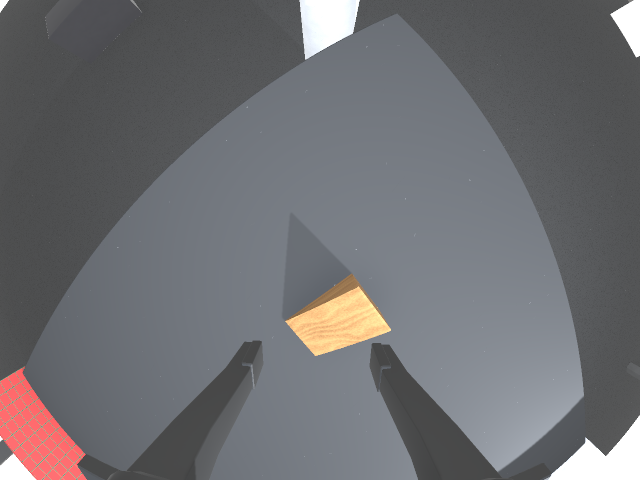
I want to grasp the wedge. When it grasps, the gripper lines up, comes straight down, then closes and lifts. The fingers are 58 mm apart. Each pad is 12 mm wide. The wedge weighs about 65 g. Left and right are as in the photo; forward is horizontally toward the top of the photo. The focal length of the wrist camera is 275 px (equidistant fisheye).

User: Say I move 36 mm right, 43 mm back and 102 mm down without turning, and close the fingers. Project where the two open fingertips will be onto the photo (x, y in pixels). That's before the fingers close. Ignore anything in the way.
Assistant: (325, 339) and (386, 338)

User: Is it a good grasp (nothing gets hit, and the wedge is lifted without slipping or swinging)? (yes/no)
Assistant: no
